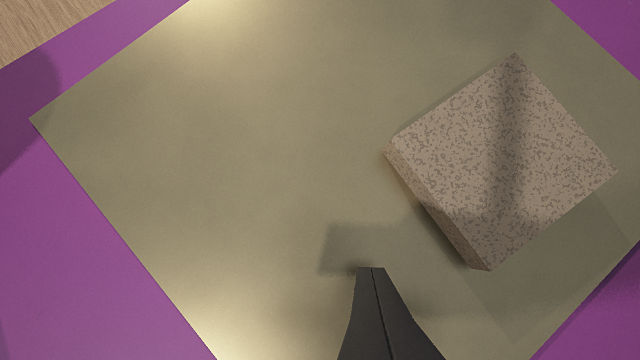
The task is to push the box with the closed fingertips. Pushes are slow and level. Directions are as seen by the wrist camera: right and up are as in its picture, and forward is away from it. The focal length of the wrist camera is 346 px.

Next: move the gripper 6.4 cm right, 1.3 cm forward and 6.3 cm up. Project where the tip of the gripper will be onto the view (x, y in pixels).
(485, 147)

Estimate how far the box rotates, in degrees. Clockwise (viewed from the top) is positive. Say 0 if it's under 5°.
9

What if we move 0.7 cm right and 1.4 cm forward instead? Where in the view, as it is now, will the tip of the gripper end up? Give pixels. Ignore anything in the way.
(379, 264)

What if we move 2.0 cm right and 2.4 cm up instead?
(408, 223)
